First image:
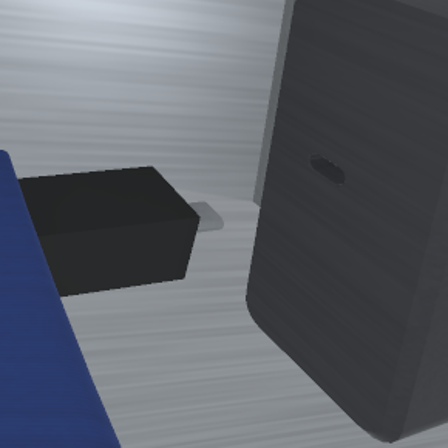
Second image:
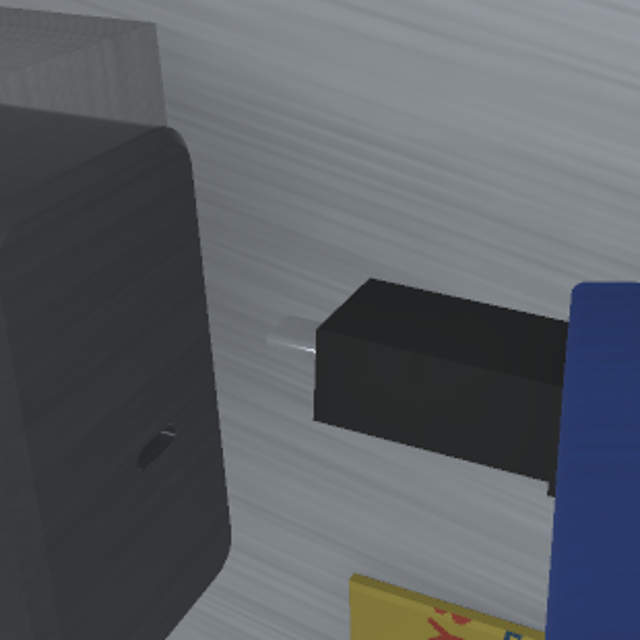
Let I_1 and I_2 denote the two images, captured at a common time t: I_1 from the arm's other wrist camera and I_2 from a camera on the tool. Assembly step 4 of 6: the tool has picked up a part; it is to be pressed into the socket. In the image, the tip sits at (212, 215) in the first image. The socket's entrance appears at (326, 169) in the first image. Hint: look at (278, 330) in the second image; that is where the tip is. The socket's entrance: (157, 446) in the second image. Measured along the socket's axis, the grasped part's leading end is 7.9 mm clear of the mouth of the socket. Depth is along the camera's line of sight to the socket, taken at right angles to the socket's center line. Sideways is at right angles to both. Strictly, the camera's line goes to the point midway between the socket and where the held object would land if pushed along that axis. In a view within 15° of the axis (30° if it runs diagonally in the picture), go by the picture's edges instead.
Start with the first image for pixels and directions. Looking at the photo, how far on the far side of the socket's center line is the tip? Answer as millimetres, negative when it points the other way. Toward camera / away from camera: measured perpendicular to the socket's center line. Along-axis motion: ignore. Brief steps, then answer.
The first image: tip at (212, 215), socket at (326, 169)
The second image: tip at (278, 330), socket at (157, 446)
Let g be the gap along the axis, d the offset away from the first image's camera, and s the offset downward in the first image
s ≈ 2.3 mm
In the first image it looks 13.0 mm out along the axis: 0.73 g + 0.68 d - 0.01 s = 13.0
In the second image it looks -10.8 mm across the axis (down is positive): -1.0 d - 0.09 s = -10.8
Solving: g = 8.0 mm, d = 10.6 mm
Answer: 10.6
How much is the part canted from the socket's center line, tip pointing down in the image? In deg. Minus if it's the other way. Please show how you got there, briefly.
Tip at (212, 215)
20 mm back along its center line: (55, 233)
If it were straight, that would be at (57, 248)
The difference has a component of 14.5 px up in the image
At about 9.99 px/mm, that's 14.5 / 9.99 = 1.5 mm
Its tail end leans asin(1.5 / 20) = 4° that way, so its tip points down in the image
Answer: 4
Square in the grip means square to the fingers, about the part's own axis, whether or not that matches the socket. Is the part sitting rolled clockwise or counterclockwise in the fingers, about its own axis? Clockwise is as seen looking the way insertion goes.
clockwise
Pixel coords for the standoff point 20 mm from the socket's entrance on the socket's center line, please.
(166, 201)
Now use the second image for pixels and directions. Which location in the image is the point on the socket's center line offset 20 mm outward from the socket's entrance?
(373, 502)
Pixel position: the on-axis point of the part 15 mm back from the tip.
(443, 370)
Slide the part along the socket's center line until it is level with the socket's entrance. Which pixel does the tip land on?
(199, 314)
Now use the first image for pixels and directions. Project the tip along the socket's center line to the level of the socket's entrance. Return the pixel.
(268, 203)
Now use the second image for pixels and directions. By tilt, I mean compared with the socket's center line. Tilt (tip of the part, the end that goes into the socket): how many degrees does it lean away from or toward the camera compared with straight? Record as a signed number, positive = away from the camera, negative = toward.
-4°
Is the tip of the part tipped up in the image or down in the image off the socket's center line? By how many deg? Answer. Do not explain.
up, 1°
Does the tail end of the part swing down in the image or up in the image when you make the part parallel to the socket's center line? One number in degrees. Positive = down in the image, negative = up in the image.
-1
